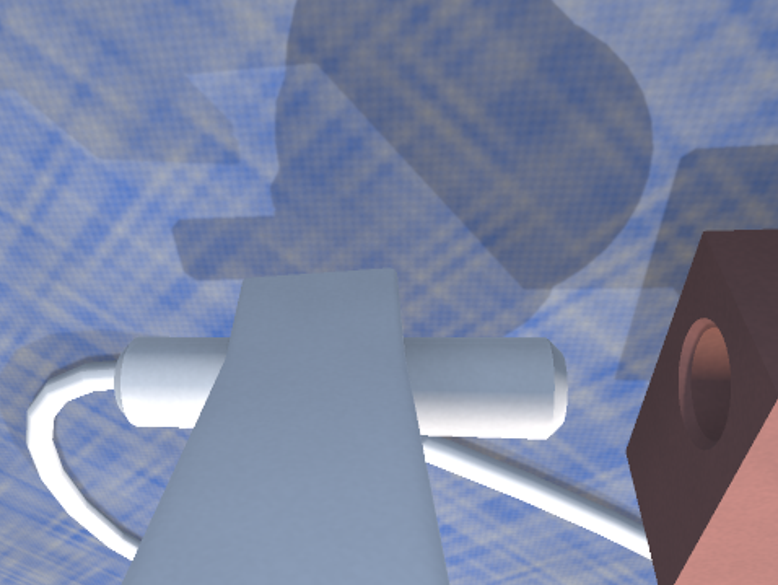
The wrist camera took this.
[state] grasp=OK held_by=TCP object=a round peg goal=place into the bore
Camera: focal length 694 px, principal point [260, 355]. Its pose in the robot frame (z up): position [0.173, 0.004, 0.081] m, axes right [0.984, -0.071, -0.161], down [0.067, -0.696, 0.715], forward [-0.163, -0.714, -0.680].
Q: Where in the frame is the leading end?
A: [560, 388]
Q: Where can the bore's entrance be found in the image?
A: [702, 383]
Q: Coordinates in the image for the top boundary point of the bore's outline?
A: [701, 327]
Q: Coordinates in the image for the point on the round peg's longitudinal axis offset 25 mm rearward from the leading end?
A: [381, 385]
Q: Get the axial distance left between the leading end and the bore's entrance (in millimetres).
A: 17.9
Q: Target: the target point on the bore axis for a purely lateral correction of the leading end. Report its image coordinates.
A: [560, 381]
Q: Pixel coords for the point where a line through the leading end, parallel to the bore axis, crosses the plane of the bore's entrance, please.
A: [700, 391]
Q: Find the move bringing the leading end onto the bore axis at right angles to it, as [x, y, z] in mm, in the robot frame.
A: [-0.1, 1.1, -0.4]
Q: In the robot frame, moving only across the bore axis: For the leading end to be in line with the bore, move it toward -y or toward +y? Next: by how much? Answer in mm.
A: 1.1 mm +y
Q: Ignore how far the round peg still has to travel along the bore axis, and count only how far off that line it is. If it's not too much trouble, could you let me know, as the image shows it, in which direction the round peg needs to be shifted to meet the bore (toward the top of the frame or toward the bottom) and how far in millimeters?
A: Toward the top of the frame, 1.0 mm
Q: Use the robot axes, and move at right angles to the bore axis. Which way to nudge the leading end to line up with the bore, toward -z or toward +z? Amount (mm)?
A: 0.4 mm -z
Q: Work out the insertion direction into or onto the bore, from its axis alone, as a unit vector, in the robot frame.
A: [1.00, 0.08, 0.00]
